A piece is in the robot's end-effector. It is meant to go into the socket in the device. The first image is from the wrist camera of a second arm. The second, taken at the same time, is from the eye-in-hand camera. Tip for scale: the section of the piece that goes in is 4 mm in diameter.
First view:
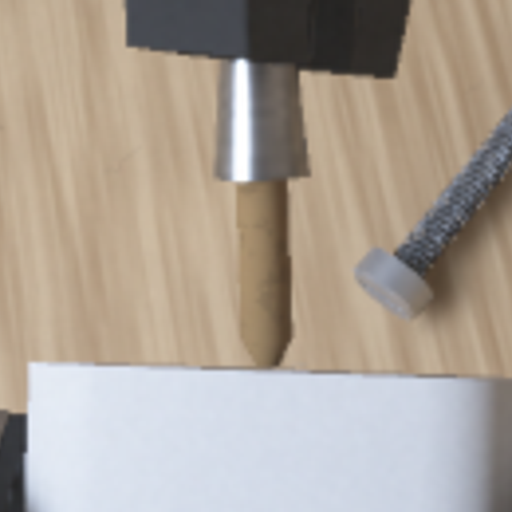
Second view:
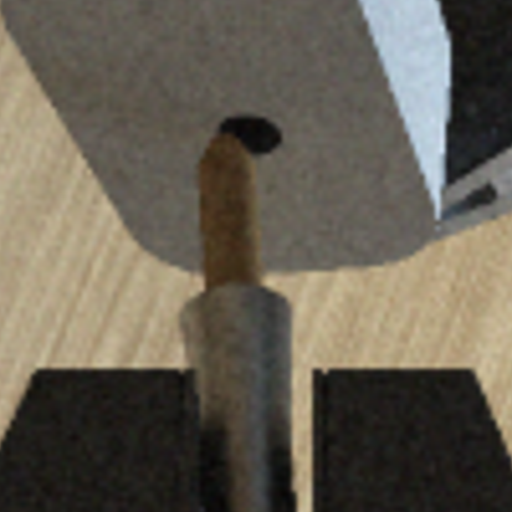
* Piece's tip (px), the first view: [267, 365]
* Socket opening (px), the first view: [265, 369]
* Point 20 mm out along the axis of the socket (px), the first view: [274, 110]
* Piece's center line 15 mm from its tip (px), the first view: [261, 172]
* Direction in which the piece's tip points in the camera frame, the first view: [0.03, 0.99, 0.15]
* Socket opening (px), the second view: [249, 135]
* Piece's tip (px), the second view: [224, 142]
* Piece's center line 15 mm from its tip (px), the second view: [236, 320]
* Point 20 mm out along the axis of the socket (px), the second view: [212, 379]
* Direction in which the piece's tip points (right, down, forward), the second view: [-0.08, -0.83, 0.55]
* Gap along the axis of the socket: 0.0003 m
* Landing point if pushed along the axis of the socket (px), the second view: [225, 139]
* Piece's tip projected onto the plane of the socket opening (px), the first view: [267, 369]

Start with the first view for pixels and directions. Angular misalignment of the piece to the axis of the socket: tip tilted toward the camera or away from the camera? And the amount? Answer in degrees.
9° away

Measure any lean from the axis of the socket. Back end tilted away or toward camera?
toward

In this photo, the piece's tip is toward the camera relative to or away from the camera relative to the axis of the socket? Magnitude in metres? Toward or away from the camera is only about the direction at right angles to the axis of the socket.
0.0019 m away

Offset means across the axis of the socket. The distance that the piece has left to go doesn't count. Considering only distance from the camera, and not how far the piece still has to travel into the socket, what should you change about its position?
Move it closer to the camera

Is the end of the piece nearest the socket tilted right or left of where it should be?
right

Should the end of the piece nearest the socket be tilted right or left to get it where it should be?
left

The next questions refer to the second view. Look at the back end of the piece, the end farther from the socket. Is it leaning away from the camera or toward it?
Toward it

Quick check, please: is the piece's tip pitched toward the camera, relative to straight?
No
